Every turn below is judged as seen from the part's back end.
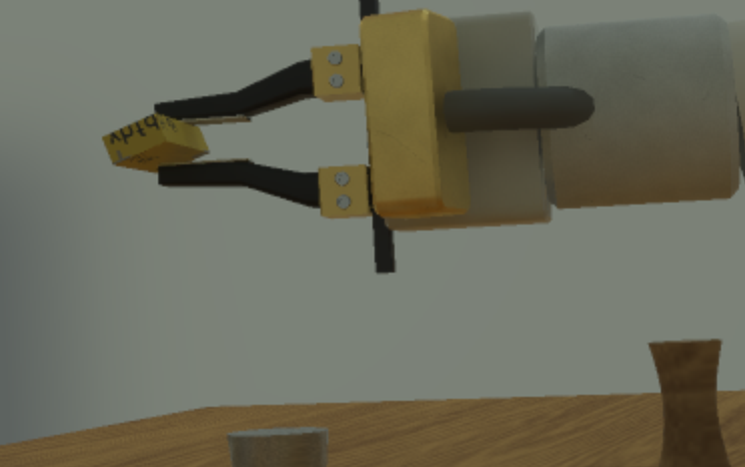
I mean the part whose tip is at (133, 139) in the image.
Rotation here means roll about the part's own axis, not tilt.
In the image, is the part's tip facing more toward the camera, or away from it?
Toward
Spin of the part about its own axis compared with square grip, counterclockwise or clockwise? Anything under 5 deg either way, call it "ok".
Clockwise
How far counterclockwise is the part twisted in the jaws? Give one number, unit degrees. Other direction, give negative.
-20
